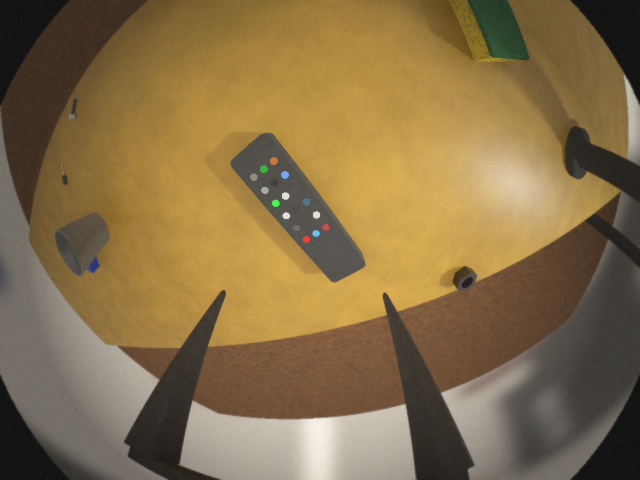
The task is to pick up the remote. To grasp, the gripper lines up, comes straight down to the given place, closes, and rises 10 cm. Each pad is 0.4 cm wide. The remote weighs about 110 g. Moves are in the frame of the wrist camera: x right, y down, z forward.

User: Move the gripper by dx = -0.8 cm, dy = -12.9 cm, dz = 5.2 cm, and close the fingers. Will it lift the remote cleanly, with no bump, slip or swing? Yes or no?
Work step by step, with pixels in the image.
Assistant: Open fingertips: (247, 136) and (353, 134)
Their height above the table: 0.4 cm
Way in: clear.
The fingers overlap it by 1.4 cm from their tips.
They only catch its edge, so the first finger pushes it aside.
Answer: No

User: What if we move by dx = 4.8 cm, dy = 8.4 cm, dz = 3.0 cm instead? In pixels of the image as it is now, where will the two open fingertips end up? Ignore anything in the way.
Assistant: (306, 379) and (416, 371)

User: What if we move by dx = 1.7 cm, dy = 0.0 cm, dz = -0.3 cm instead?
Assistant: (248, 294) and (409, 294)

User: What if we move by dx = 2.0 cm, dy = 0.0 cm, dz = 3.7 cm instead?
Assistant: (269, 282) and (393, 281)

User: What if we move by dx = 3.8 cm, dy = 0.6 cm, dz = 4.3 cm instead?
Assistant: (293, 288) and (411, 286)
